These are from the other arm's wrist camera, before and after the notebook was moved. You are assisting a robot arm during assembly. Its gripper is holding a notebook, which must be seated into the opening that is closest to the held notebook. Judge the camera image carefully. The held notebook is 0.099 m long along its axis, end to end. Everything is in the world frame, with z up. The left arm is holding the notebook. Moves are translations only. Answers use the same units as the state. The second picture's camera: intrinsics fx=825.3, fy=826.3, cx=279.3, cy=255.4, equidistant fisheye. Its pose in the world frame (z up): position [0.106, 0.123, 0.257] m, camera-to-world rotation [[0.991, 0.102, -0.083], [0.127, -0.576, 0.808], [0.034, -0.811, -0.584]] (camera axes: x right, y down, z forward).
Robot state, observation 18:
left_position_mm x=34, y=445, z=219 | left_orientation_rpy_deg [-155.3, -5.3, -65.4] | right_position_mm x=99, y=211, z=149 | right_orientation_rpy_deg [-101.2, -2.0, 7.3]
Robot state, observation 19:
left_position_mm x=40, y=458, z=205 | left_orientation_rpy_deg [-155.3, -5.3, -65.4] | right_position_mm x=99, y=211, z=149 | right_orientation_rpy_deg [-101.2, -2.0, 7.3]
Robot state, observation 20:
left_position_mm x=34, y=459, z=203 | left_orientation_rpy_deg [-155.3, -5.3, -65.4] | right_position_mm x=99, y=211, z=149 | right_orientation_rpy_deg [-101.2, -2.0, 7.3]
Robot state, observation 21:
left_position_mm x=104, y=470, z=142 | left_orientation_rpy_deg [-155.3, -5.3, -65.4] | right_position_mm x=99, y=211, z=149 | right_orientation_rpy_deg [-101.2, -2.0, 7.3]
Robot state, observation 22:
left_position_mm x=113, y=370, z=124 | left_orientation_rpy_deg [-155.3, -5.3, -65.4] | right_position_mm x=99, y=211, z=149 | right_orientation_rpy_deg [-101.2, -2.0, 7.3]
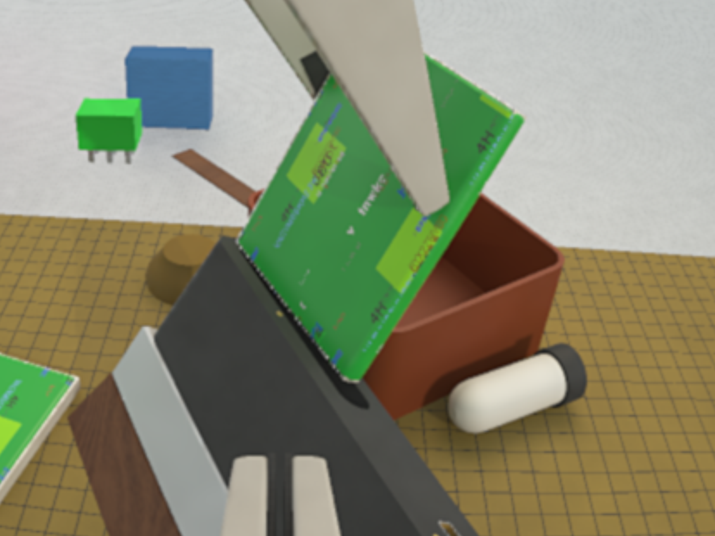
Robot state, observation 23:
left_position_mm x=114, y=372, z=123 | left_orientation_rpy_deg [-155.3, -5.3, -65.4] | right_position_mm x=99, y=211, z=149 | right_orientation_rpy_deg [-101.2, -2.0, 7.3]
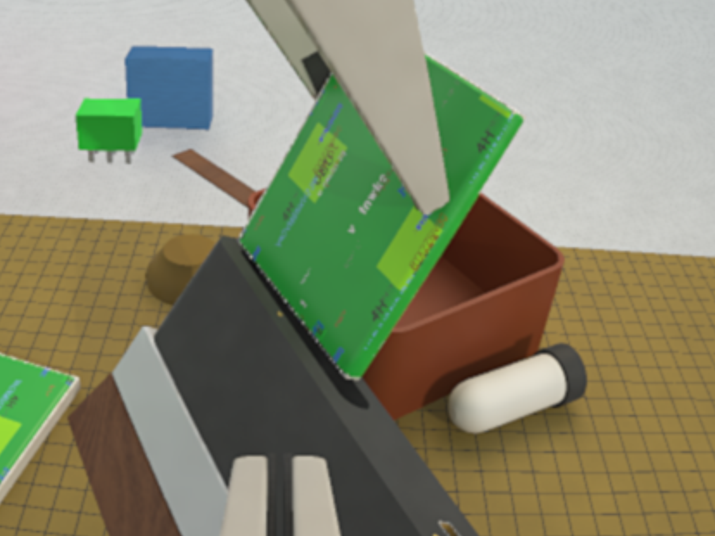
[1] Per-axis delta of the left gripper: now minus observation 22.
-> x=1, y=2, z=-1
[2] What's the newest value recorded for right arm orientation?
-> [-101.2, -2.0, 7.3]
